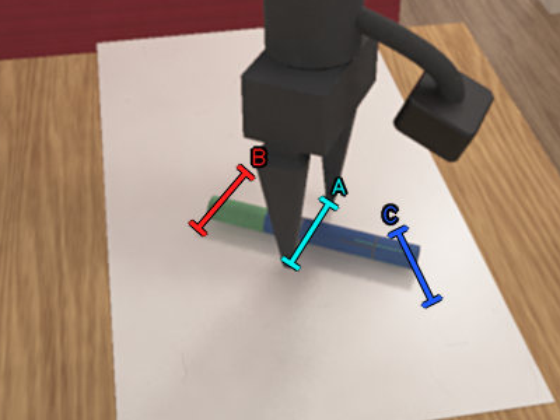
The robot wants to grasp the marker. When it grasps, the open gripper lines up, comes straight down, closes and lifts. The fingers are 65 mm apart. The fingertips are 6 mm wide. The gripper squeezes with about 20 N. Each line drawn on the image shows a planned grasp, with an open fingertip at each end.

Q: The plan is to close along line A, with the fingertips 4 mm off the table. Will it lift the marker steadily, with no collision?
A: Yes
